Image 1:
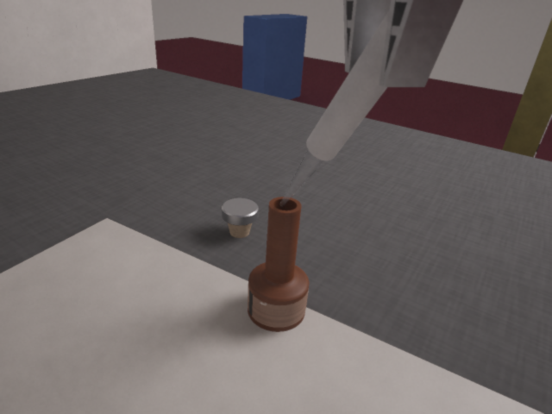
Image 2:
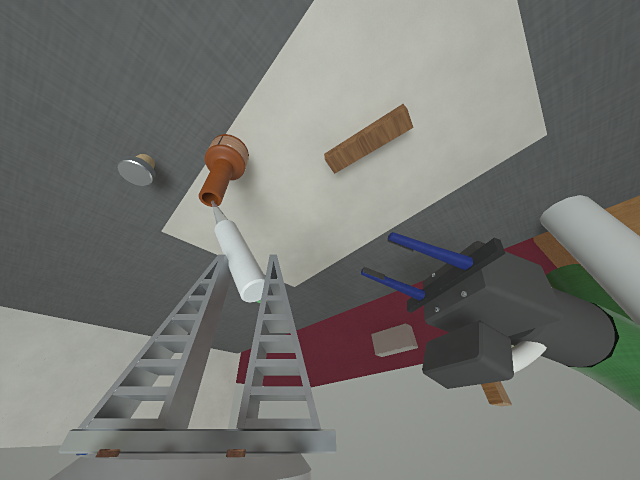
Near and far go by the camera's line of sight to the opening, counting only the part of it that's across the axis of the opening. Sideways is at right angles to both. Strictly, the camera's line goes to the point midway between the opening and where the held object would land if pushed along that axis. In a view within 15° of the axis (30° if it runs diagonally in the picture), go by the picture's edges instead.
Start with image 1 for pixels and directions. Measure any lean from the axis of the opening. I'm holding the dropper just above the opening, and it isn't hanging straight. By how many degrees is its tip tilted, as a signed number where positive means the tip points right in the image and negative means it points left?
-19°
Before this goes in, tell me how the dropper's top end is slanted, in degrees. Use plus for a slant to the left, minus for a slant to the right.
-19°
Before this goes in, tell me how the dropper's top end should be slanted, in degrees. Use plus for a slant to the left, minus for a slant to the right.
+19°
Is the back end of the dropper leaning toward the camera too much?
Yes
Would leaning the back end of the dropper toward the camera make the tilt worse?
Yes
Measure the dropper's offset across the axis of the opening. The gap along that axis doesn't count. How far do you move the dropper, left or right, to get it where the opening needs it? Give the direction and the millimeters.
2 mm right
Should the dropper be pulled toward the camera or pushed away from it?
pushed
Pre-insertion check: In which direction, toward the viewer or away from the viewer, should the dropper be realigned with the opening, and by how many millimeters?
Away from the viewer, 2 mm
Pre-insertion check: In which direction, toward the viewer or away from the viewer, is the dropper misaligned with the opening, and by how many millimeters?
Toward the viewer, 2 mm
